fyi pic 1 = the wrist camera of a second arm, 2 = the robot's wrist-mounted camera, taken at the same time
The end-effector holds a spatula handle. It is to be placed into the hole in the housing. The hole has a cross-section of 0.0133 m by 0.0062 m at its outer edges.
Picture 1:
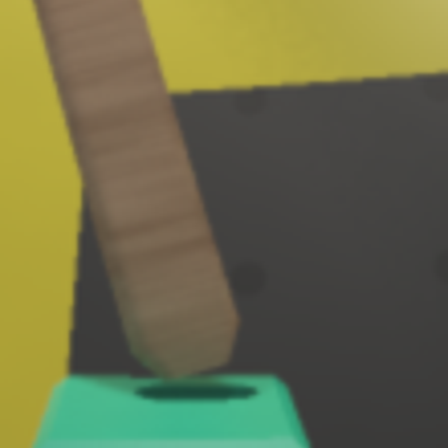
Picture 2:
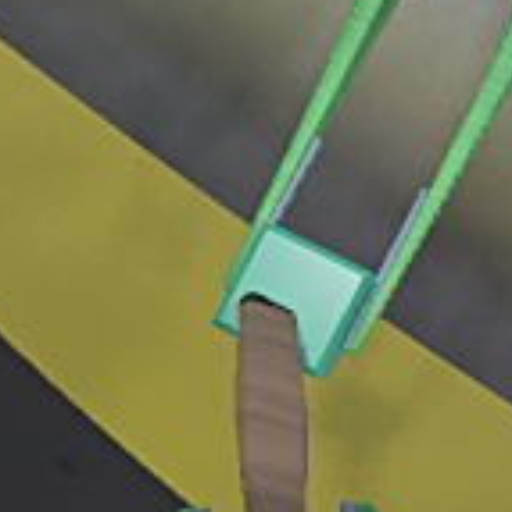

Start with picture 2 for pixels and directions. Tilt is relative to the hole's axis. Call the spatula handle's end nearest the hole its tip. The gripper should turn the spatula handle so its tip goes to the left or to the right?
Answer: So the tip goes to the right.

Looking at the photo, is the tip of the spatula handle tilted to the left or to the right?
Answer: To the left.

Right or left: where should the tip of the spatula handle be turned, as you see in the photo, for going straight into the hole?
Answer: right

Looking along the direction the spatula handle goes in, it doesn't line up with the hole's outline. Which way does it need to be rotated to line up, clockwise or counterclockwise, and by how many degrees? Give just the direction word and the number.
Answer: clockwise 8

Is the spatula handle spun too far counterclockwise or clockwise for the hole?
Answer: Counterclockwise

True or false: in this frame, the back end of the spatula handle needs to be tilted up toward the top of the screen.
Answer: True

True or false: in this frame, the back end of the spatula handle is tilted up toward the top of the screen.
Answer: False

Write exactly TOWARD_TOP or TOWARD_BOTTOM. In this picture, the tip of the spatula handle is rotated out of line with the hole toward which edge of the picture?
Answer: TOWARD_TOP
